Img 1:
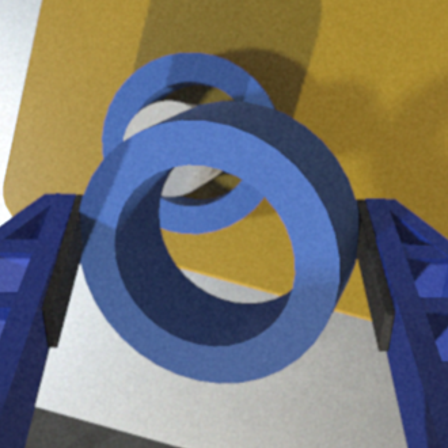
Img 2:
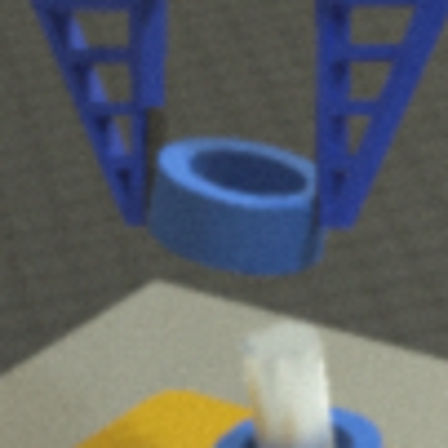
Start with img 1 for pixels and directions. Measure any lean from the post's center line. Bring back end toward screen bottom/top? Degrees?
Toward screen top, 11°
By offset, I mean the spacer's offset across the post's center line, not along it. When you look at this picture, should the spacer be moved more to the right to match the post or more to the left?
left
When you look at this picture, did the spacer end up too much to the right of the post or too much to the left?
right
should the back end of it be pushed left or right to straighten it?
right
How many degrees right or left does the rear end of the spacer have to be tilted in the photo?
14° right.
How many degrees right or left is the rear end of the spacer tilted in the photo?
14° left.
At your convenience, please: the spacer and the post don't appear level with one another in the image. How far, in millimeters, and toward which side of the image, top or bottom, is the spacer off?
Toward the bottom, 10 mm
